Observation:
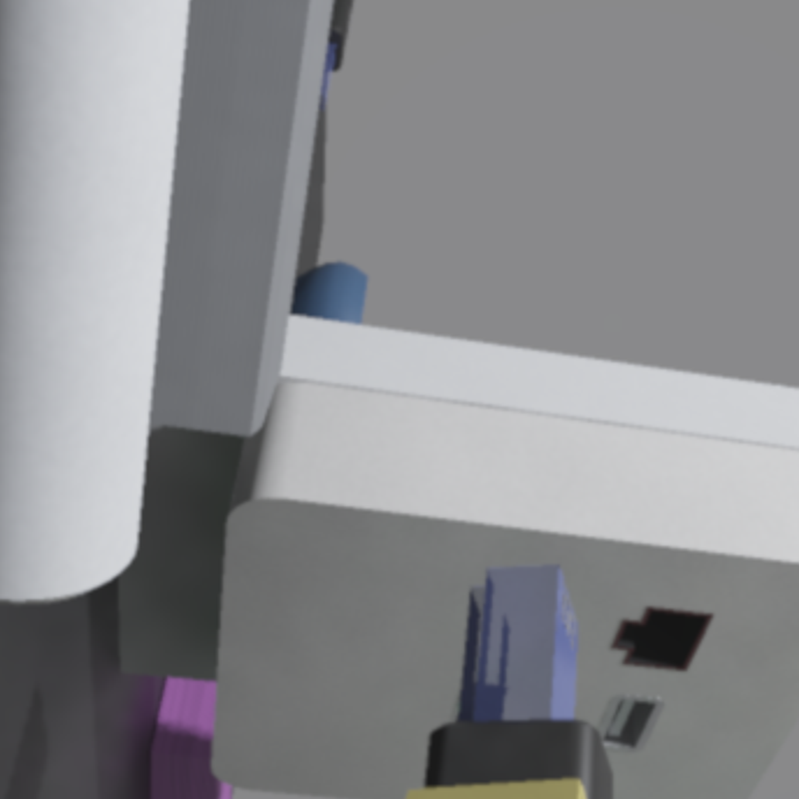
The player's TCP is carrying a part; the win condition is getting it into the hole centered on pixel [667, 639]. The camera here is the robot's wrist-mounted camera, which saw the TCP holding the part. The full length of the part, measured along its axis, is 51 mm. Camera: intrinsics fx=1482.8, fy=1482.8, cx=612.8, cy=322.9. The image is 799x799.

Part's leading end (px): (533, 595)
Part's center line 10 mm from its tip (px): (527, 696)
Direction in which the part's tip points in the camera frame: [0.02, -0.78, 0.62]
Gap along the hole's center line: 20 mm
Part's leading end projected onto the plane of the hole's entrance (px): (539, 426)
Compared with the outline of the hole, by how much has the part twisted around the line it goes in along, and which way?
Anticlockwise, 20°.
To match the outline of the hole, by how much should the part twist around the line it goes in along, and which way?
Clockwise, 20°.
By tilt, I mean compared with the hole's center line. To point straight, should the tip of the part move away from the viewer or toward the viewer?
away
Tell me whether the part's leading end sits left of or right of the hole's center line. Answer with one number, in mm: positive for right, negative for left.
-14
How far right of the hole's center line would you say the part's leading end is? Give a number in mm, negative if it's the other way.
-14
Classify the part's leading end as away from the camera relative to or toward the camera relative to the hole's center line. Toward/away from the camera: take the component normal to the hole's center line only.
Toward
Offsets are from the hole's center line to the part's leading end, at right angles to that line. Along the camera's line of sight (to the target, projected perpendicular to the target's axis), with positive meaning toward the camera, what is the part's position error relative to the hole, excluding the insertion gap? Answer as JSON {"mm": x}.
{"mm": 41}
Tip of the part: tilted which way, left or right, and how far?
2° to the right
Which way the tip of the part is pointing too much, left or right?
It points too much to the right.
